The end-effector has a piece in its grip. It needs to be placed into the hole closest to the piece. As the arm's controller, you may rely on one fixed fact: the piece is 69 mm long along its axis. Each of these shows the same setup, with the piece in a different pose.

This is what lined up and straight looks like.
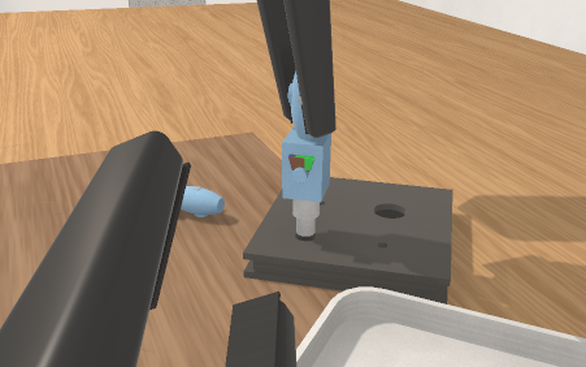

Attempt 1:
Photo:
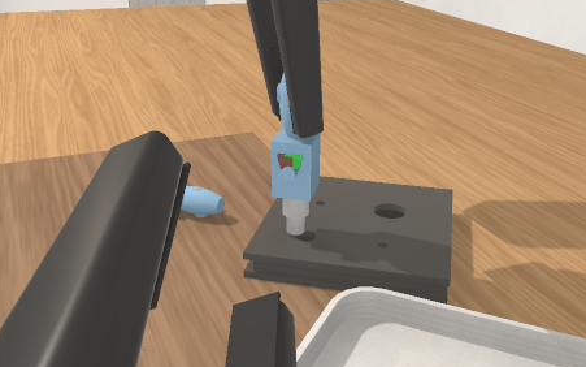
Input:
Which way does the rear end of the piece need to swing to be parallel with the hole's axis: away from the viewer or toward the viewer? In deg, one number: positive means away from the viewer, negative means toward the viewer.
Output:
0
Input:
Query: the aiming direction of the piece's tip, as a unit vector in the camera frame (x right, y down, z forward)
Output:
[-0.02, 0.86, 0.51]

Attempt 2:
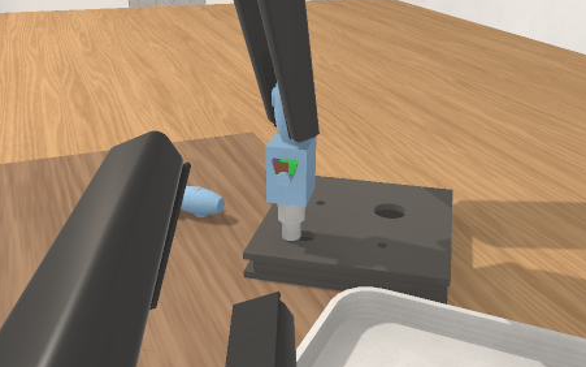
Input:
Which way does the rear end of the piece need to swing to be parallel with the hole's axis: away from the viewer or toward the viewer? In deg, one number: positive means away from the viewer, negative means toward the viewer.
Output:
0
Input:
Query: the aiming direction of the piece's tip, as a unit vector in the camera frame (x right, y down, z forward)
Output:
[-0.02, 0.86, 0.51]
